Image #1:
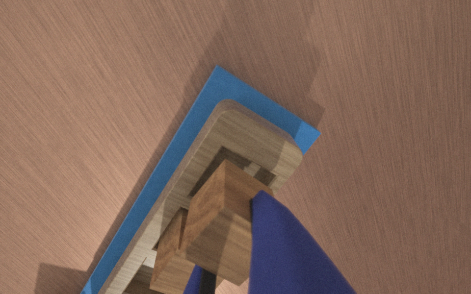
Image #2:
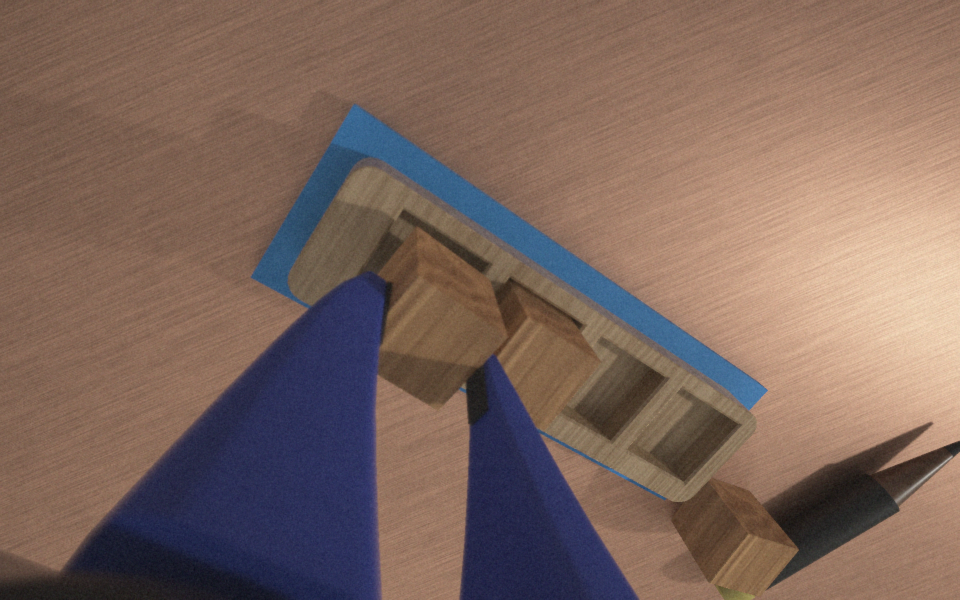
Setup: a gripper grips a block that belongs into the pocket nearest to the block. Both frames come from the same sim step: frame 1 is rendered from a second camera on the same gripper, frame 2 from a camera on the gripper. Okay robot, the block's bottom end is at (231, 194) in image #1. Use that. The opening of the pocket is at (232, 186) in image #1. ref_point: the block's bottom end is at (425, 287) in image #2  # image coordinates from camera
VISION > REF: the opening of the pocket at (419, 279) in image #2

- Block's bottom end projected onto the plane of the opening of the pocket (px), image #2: (424, 282)
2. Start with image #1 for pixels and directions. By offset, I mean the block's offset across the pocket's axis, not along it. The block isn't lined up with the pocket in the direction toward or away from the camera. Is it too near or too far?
Too far
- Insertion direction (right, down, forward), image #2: [-0.13, -0.38, 0.92]
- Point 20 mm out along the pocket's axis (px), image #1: (237, 214)
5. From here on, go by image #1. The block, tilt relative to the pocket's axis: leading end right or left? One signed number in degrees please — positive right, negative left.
4.1
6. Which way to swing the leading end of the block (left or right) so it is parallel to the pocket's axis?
Left
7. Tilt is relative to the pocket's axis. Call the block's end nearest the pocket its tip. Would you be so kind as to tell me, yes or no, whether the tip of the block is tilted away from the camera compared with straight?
Yes
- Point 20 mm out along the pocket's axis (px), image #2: (421, 305)
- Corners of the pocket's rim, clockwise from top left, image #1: (222, 146), (276, 176), (241, 220), (189, 196)
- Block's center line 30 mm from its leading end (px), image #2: (428, 341)
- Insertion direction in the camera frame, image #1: [-0.09, -0.43, 0.90]
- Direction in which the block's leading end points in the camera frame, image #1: [-0.02, -0.42, 0.91]
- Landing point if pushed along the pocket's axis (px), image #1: (230, 189)
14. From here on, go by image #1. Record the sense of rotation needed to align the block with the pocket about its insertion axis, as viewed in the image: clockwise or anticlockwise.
anticlockwise
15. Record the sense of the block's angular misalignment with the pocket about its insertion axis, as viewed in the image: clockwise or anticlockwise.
clockwise
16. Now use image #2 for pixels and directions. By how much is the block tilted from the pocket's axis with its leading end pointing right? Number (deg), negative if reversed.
1.5
